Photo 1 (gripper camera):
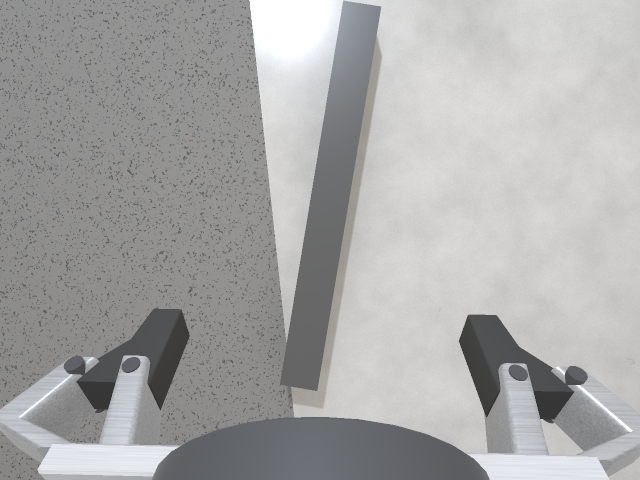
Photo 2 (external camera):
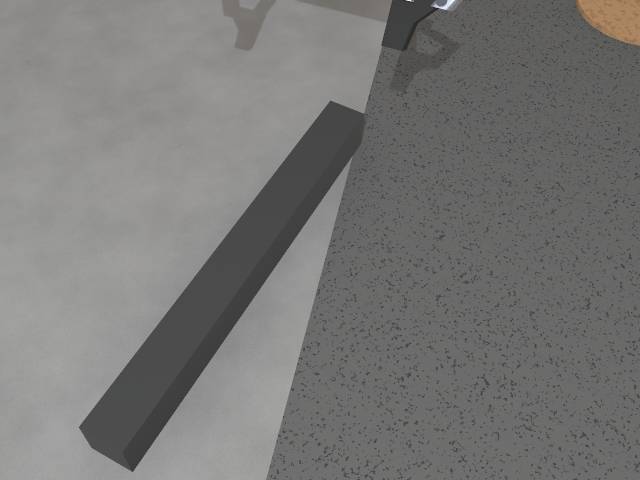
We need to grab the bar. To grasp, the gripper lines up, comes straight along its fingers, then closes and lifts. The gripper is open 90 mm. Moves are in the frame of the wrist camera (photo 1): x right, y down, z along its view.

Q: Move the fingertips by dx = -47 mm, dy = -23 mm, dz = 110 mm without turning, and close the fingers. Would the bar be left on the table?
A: Yes
